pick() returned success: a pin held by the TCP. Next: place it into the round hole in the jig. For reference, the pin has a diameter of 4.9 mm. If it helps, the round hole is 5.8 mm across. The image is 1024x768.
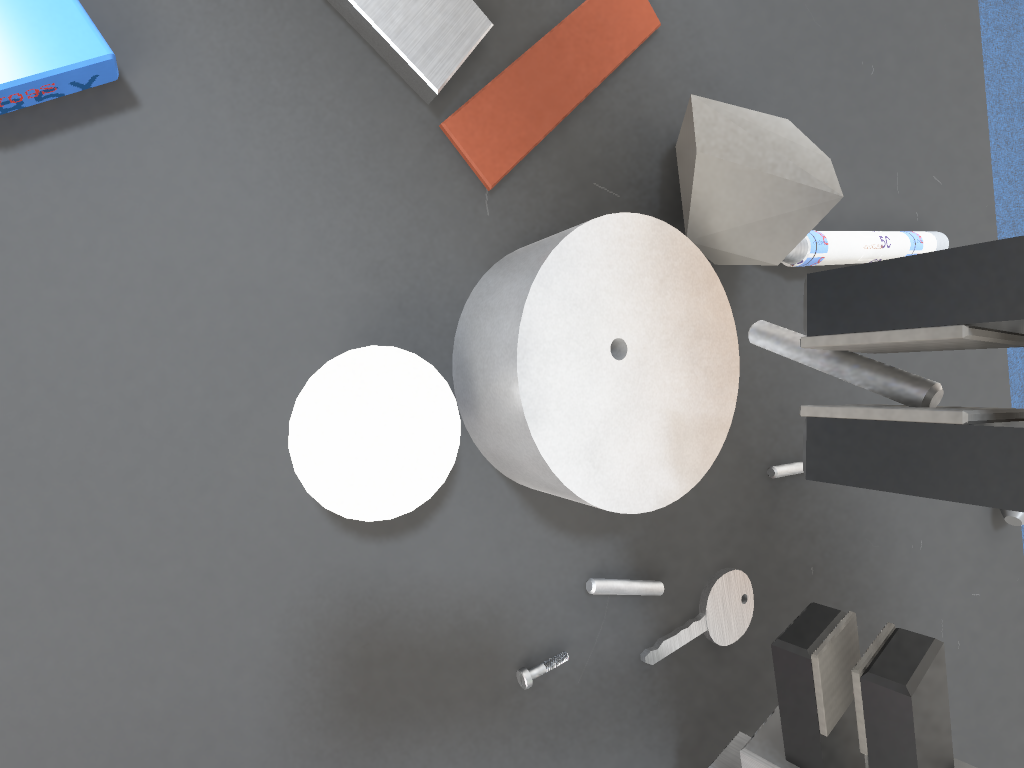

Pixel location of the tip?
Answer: (754, 330)
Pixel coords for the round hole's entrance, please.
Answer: (618, 349)
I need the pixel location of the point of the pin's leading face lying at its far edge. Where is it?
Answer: (759, 330)
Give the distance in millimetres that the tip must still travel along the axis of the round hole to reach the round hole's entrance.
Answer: 38.8 mm
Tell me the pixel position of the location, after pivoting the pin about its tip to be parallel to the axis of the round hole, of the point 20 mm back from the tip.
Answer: (862, 320)
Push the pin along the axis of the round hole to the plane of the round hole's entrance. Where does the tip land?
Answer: (618, 343)
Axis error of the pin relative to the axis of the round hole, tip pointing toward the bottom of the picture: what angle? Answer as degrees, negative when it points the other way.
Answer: -23
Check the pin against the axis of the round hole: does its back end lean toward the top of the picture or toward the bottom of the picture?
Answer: Down
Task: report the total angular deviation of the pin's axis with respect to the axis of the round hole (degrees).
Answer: 23
